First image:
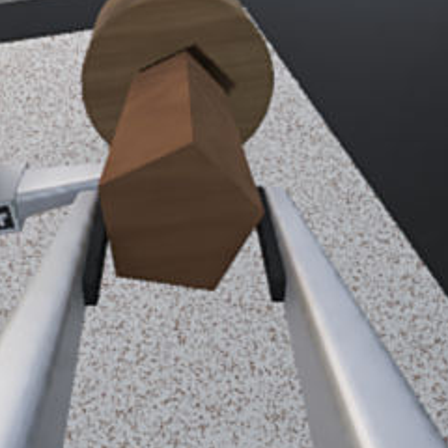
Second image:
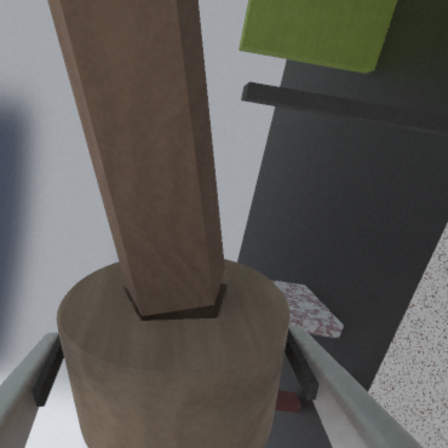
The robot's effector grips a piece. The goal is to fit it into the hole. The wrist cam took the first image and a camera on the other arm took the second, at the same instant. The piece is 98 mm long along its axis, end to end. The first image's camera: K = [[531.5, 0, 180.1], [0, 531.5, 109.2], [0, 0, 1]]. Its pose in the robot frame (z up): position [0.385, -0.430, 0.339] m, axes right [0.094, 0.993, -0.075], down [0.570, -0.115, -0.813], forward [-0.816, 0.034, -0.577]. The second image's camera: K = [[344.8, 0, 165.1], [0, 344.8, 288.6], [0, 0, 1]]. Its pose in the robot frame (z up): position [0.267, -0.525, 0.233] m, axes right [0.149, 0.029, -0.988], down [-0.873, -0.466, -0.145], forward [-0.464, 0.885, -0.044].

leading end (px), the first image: [177, 96]
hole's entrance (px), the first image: [185, 92]
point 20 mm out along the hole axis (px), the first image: [188, 114]
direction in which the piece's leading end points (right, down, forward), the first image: [-0.01, -0.29, 0.96]
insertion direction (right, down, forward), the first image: [-0.06, -0.42, 0.91]
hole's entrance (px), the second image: [177, 292]
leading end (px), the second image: [175, 285]
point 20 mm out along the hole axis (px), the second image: [176, 237]
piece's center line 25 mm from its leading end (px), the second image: [161, 212]
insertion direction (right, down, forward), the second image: [0.03, 0.88, 0.48]
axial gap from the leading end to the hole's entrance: 0.46 cm
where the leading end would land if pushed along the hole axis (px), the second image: [175, 297]
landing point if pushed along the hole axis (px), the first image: [176, 92]
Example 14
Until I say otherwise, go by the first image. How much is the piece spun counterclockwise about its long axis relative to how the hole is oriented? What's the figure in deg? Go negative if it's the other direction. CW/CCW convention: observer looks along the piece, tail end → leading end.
0
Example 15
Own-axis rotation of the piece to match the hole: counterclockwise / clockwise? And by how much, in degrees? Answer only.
0 deg
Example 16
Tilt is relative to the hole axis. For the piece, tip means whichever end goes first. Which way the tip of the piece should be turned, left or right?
It should be turned to the left.
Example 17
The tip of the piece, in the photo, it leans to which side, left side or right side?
right
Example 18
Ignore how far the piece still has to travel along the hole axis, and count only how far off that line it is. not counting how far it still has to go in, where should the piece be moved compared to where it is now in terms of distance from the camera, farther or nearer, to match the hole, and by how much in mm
farther, 0.7 mm
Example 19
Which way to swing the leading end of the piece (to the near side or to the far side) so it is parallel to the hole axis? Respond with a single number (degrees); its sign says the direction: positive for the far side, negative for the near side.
-8
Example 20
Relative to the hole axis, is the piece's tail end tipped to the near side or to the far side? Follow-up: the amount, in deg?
8 deg to the near side
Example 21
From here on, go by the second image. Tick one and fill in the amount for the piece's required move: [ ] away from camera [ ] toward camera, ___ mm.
Away from camera, 3.3 mm
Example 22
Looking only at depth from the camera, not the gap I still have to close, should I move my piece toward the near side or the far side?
Toward the far side.
